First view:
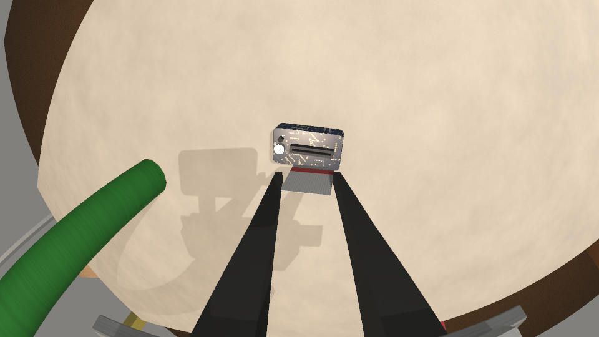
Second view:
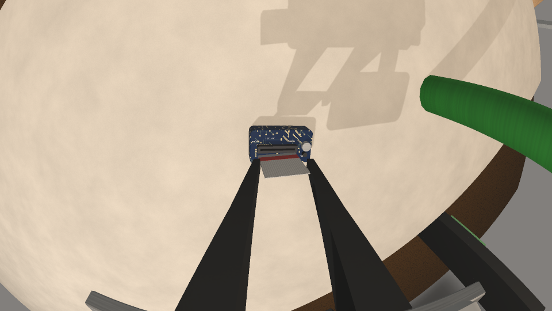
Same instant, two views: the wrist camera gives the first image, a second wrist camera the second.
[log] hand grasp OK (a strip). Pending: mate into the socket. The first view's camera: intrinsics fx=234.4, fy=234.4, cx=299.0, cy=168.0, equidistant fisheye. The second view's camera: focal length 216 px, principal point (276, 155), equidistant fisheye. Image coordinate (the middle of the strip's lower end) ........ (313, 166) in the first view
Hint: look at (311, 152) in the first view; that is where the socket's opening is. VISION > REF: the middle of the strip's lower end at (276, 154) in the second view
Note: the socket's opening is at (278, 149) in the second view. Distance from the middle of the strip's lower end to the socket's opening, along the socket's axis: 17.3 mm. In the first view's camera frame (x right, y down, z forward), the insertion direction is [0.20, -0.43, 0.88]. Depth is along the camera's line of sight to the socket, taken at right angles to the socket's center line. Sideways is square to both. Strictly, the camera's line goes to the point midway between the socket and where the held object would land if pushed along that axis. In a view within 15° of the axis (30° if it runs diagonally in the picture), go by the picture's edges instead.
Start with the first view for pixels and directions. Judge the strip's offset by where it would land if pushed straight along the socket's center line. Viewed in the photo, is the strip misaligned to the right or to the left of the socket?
Right
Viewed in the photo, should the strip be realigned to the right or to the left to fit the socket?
Left
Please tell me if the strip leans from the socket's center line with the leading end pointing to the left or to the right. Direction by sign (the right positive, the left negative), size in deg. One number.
0
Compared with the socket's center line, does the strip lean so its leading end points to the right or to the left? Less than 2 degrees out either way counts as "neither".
neither
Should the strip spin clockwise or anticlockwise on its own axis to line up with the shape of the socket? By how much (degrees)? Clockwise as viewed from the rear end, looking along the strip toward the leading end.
Clockwise, 3 degrees
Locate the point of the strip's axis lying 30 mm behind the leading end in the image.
(306, 189)
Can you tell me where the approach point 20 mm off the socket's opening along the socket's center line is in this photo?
(306, 163)
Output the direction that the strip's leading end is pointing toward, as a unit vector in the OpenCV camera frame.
[0.20, -0.43, 0.88]
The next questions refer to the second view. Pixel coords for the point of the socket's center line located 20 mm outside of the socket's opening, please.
(283, 159)
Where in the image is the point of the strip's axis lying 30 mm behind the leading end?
(286, 172)
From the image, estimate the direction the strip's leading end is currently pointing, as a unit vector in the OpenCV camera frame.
[-0.20, -0.38, 0.90]
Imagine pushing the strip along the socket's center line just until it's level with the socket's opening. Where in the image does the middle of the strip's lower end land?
(272, 146)
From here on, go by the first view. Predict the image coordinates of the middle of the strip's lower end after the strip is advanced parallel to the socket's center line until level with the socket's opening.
(317, 156)
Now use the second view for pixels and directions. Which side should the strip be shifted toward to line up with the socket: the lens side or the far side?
the far side
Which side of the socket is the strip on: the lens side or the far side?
the lens side
